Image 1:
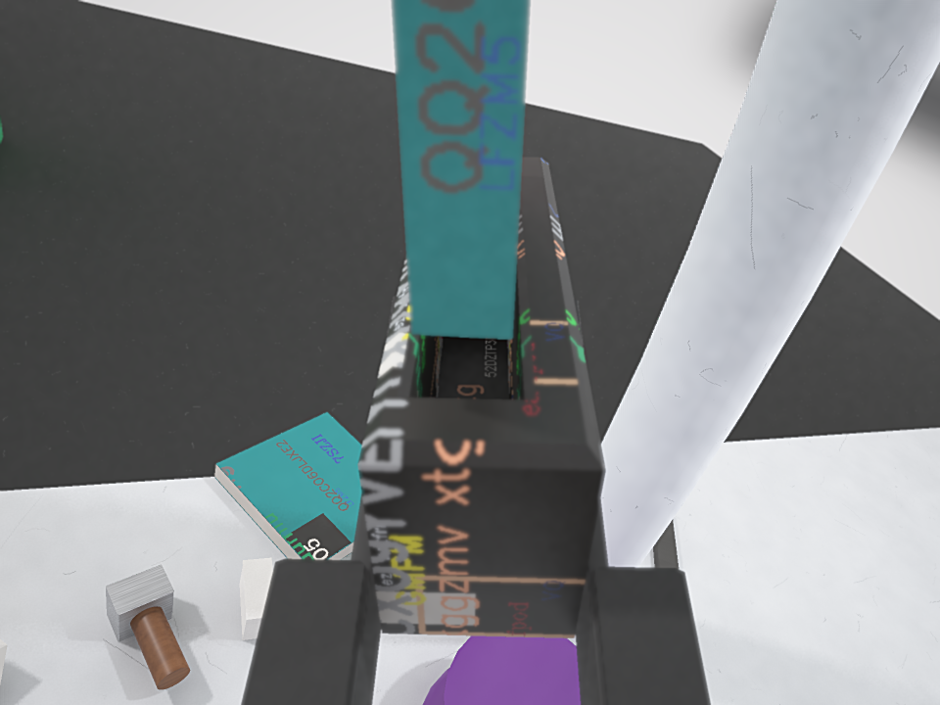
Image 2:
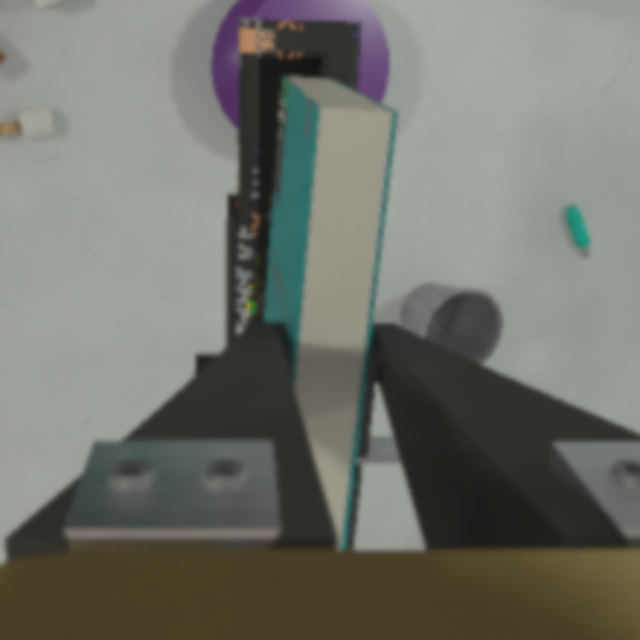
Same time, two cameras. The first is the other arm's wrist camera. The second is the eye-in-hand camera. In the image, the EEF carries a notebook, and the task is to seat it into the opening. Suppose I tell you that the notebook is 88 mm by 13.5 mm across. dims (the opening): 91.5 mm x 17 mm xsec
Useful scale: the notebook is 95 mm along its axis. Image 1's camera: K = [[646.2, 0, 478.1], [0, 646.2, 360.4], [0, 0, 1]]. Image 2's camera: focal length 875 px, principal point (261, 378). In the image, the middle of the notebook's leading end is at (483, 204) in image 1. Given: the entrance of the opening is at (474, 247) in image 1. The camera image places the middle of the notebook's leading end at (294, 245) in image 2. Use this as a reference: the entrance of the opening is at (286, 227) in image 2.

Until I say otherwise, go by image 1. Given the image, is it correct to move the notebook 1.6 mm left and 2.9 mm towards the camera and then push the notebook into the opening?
Not yet. That move goes the wrong way. Roll the notebook 3° counterclockwise, as seen from its tail end. Move the notebook 1.6 mm left and 2.9 mm away from the camera. Then push it straight in.
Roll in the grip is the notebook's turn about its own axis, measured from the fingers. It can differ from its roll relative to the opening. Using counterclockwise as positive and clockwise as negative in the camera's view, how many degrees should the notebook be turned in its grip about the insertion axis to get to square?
+3°
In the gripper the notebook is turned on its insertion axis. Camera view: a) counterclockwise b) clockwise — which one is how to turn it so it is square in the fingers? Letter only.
a
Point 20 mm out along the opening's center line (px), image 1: (475, 148)
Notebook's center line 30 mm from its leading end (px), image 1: (486, 28)
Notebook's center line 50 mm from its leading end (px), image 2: (309, 296)
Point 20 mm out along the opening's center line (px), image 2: (291, 242)
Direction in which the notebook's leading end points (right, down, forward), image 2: [-0.03, -0.37, 0.93]
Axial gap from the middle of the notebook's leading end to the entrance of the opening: 10.4 mm
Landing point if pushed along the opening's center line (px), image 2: (292, 237)
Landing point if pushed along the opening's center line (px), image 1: (482, 254)
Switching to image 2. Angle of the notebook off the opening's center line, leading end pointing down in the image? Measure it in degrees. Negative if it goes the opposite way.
0
